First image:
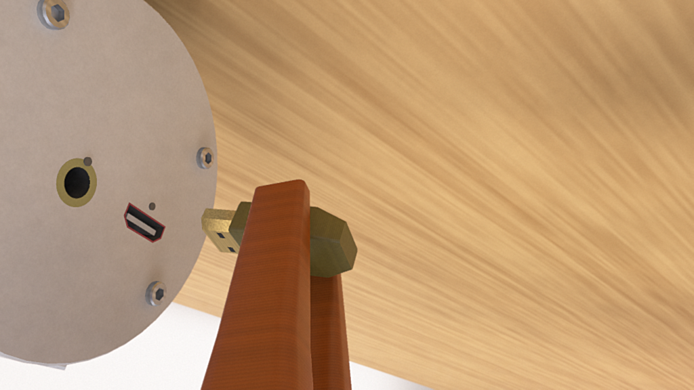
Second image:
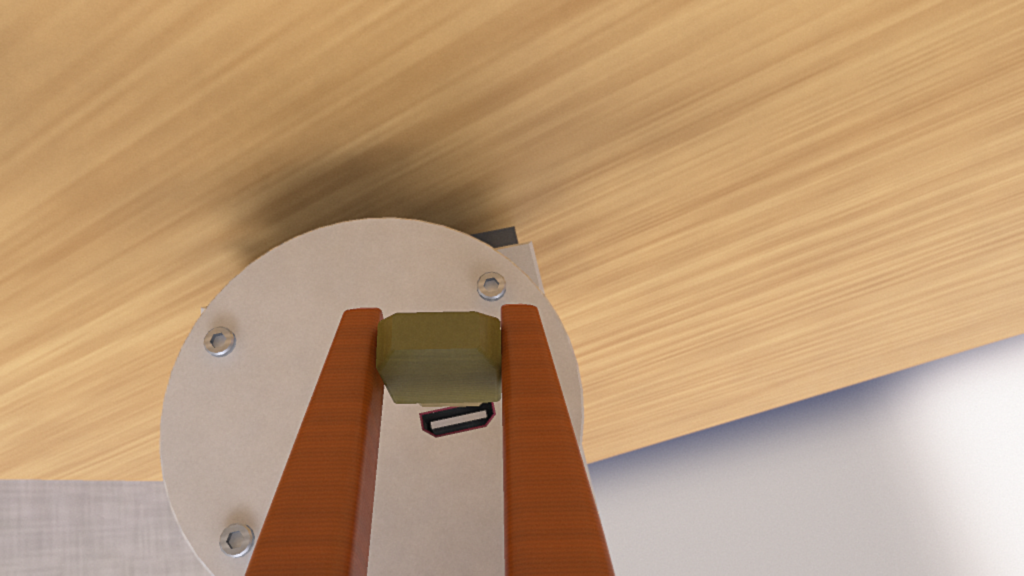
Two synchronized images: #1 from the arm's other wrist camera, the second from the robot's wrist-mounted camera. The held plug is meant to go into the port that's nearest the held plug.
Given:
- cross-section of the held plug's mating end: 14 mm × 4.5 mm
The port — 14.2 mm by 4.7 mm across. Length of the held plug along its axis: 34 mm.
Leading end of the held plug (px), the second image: (450, 394)
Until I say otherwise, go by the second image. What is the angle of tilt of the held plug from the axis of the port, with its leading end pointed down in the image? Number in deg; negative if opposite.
1
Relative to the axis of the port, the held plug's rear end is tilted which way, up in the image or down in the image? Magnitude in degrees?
Up, 1°
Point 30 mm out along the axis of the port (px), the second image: (445, 380)
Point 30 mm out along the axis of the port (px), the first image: (248, 236)
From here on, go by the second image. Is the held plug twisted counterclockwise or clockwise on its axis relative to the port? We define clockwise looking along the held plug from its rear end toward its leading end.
Clockwise
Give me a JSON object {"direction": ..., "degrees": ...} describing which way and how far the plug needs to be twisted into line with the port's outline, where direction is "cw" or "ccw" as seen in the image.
{"direction": "ccw", "degrees": 11}
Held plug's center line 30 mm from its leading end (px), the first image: (333, 244)
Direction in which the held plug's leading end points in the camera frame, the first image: [-0.94, -0.06, 0.33]
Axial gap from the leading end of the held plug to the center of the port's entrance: 20.6 mm
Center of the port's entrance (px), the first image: (144, 225)
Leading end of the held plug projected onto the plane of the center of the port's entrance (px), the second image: (458, 418)
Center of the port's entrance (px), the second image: (458, 418)
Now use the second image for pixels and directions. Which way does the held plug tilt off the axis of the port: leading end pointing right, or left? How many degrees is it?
Left, 1°
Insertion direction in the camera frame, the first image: [-0.93, -0.07, 0.36]
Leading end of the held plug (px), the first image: (214, 232)
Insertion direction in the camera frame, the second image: [0.01, 0.36, 0.93]
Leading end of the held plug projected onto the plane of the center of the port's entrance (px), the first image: (144, 225)
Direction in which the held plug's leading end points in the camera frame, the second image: [-0.01, 0.38, 0.92]
